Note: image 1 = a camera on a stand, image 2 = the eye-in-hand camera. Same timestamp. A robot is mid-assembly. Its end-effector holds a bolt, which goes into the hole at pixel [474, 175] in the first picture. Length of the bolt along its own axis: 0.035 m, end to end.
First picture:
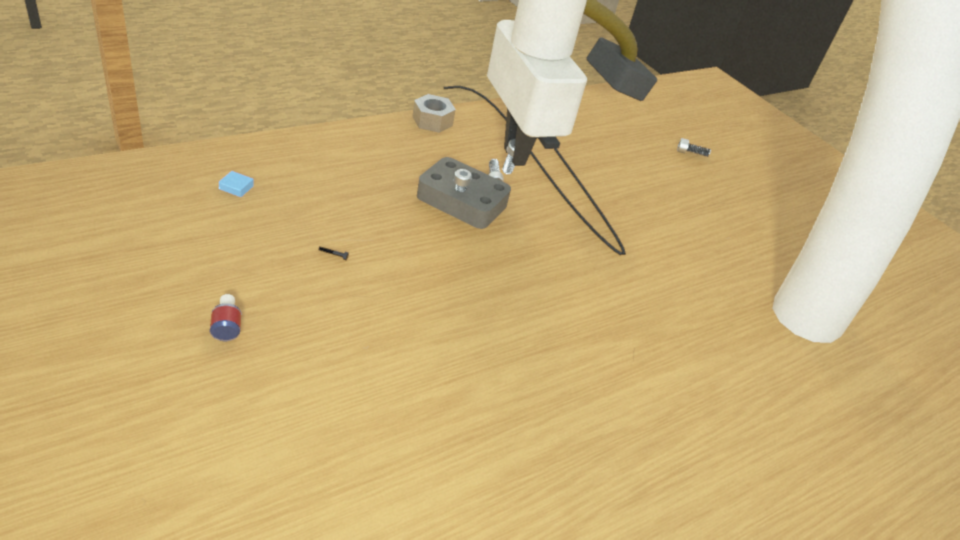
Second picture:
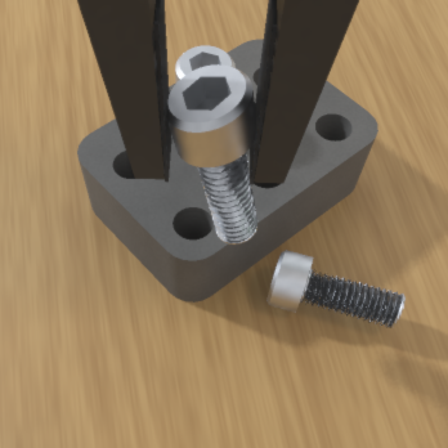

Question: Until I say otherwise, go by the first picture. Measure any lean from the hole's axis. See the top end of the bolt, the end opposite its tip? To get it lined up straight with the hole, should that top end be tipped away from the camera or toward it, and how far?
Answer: Away from the camera, 12 degrees.
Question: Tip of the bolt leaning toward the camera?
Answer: No
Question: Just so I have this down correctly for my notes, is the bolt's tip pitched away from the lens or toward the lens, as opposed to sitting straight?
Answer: Away
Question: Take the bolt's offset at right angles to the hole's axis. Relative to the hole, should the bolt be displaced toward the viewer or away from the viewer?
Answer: Toward the viewer
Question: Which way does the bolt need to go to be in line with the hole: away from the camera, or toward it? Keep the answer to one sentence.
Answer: It needs to go toward the camera.
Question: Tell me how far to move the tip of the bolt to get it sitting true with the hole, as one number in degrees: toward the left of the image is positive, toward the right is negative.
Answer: -5°
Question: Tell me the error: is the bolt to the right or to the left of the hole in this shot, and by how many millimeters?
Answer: To the right, 28.6 millimeters
